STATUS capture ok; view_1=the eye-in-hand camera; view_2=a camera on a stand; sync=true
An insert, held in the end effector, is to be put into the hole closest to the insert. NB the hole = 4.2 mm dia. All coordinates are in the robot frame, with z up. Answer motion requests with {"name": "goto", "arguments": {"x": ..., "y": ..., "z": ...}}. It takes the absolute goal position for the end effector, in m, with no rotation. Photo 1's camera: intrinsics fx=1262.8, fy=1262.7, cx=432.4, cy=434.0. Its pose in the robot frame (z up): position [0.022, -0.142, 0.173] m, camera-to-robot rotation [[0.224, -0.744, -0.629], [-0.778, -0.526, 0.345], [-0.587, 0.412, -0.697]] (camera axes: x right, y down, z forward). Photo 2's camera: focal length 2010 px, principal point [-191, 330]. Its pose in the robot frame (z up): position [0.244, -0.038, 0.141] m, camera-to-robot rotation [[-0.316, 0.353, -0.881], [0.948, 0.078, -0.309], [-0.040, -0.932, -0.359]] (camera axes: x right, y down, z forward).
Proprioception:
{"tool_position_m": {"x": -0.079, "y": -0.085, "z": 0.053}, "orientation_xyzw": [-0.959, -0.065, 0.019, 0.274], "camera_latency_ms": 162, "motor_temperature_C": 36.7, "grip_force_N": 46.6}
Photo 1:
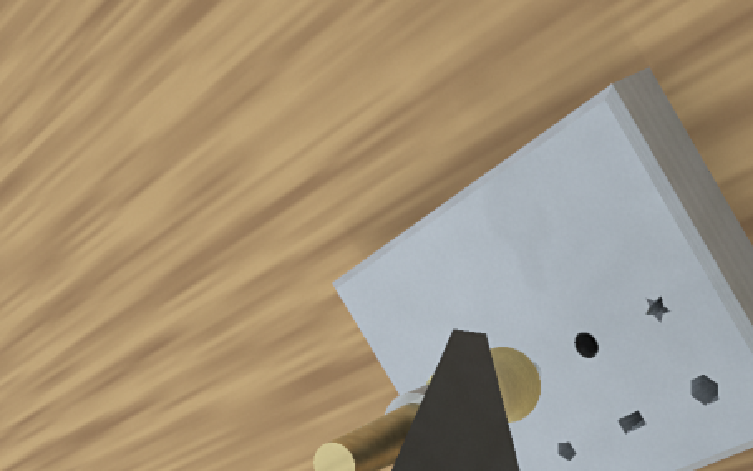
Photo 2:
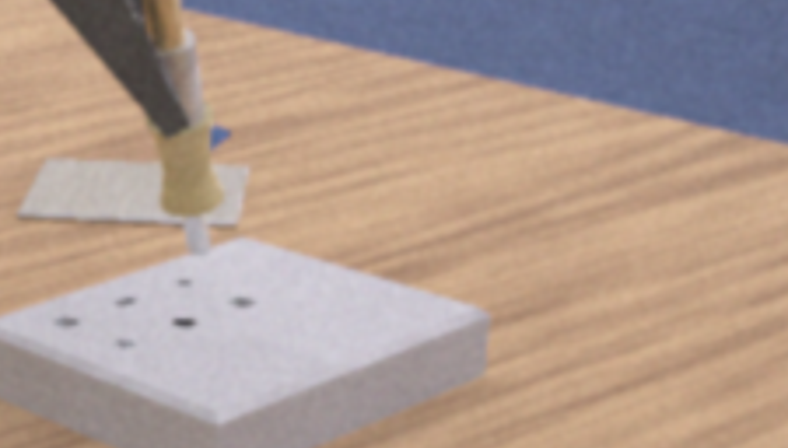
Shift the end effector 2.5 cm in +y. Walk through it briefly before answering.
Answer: Now at {"x": -0.079, "y": -0.085, "z": 0.053}
Move by {"x": 0.000, "y": 0.025, "z": 0.000}
x: -0.079 + 0.000 = -0.079
y: -0.085 + 0.025 = -0.060
z: 0.053 + 0.000 = 0.053
=> {"name": "goto", "arguments": {"x": -0.079, "y": -0.060, "z": 0.053}}

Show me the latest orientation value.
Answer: [-0.959, -0.065, 0.019, 0.274]

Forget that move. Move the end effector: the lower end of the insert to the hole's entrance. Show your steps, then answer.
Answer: Now at {"x": -0.079, "y": -0.085, "z": 0.053}
Move by {"x": 0.000, "y": -0.002, "z": -0.014}
x: -0.079 + 0.000 = -0.079
y: -0.085 - 0.002 = -0.087
z: 0.053 - 0.014 = 0.039
=> {"name": "goto", "arguments": {"x": -0.079, "y": -0.087, "z": 0.039}}
